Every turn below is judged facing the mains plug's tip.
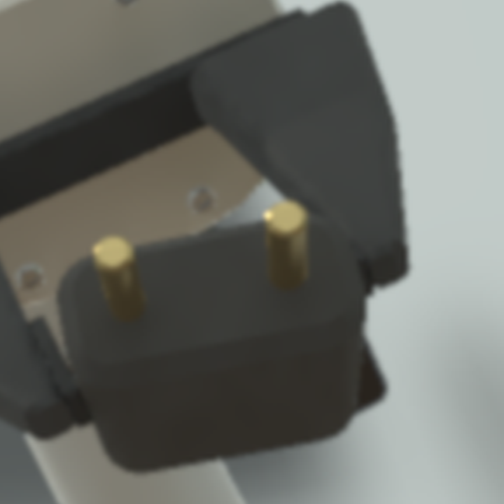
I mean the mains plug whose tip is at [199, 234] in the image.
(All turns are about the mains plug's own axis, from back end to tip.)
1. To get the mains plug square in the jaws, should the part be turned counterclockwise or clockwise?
counterclockwise
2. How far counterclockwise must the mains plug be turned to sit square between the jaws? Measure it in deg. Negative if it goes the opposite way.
14.3
